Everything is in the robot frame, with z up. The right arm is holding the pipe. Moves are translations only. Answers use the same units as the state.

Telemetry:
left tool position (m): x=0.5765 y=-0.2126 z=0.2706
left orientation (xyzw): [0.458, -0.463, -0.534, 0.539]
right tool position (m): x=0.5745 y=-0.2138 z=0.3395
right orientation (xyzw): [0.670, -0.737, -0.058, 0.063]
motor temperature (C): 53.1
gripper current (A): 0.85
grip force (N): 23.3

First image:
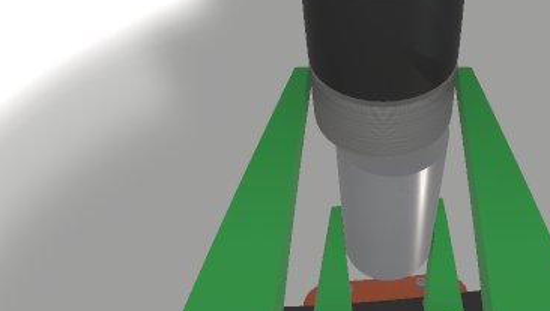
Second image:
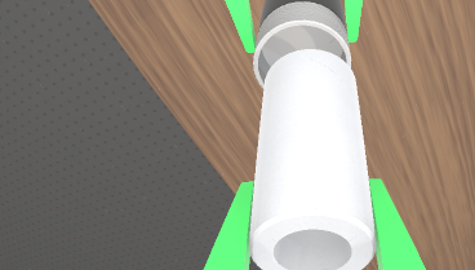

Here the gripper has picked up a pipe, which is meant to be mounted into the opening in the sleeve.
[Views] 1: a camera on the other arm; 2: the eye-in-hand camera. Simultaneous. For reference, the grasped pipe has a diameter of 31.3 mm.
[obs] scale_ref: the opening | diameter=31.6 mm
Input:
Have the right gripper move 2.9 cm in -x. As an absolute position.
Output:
x=0.5455 y=-0.2138 z=0.3395
